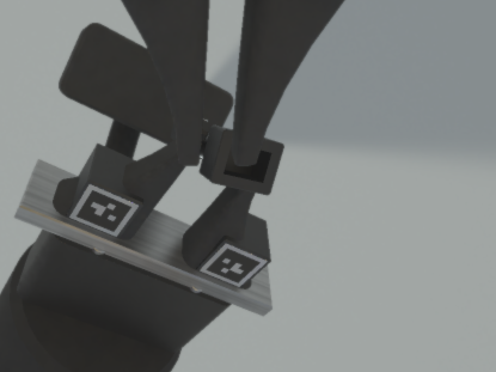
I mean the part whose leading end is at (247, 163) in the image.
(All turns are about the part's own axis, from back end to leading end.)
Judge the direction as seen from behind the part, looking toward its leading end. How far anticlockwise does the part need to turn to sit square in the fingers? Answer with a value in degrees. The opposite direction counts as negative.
12
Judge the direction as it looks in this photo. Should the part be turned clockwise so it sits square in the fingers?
yes
